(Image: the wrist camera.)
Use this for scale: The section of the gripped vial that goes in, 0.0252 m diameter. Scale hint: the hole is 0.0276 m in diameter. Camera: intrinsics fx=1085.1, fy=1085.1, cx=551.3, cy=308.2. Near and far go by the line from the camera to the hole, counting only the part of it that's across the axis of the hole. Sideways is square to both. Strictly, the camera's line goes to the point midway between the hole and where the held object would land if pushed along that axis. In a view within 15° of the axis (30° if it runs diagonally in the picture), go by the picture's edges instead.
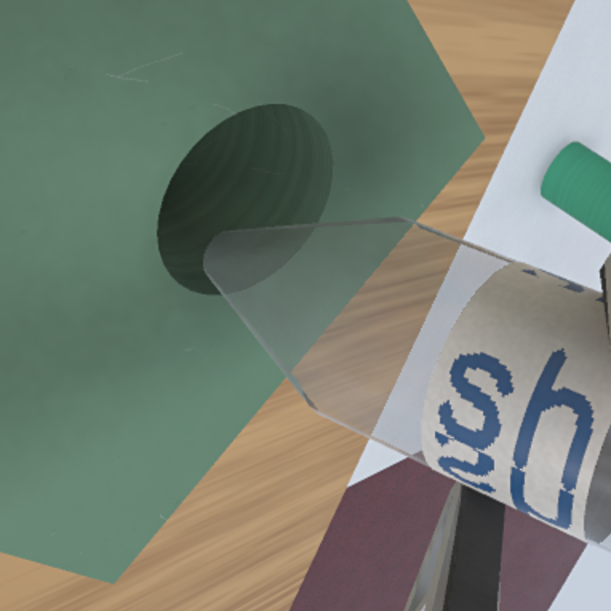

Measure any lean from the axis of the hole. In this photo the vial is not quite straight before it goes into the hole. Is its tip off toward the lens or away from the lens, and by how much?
Toward the lens, 4°
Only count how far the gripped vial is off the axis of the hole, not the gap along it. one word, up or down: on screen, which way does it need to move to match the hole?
up
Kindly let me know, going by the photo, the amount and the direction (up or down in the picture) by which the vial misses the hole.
Down, 7.5 mm
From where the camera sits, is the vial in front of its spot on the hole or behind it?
in front
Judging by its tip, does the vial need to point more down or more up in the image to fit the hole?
up
